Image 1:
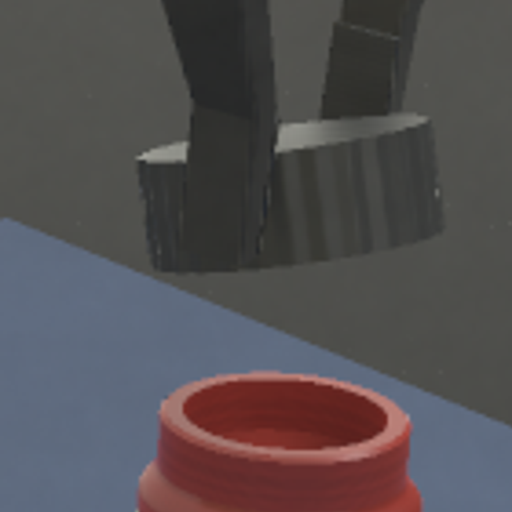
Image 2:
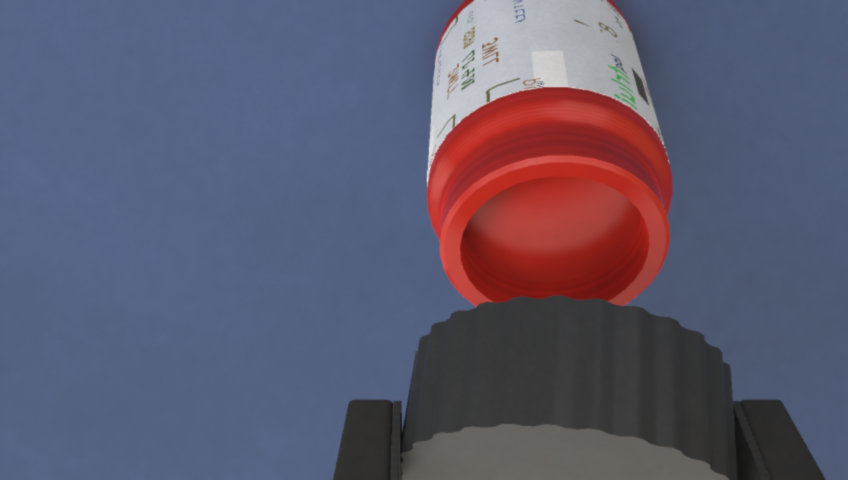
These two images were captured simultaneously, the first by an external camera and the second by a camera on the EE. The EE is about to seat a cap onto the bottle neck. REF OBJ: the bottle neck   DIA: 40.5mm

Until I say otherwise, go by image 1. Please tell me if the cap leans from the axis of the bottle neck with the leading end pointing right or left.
right
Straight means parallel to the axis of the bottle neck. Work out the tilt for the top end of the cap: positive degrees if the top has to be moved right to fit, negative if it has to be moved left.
+11°
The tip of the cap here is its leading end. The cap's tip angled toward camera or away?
toward
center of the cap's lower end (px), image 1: (297, 247)
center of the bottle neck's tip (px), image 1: (285, 413)
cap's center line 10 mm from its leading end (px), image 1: (289, 186)
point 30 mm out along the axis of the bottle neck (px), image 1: (297, 238)
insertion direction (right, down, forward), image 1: [-0.02, 0.94, 0.34]
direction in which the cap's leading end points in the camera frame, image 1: [0.14, 0.98, 0.13]
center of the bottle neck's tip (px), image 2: (553, 251)
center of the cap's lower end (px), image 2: (568, 375)
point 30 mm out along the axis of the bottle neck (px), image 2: (568, 384)
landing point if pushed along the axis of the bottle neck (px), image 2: (554, 250)
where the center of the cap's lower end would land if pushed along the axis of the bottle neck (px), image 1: (285, 413)
